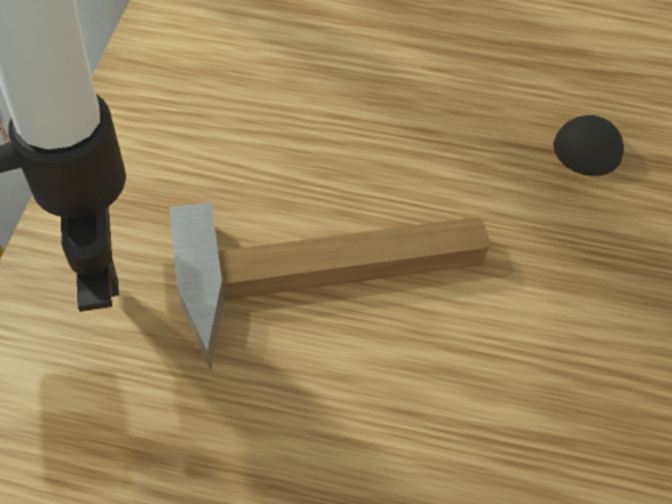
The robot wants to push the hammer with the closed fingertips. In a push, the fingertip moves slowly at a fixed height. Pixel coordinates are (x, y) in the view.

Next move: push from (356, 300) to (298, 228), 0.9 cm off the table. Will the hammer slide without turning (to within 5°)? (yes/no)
no
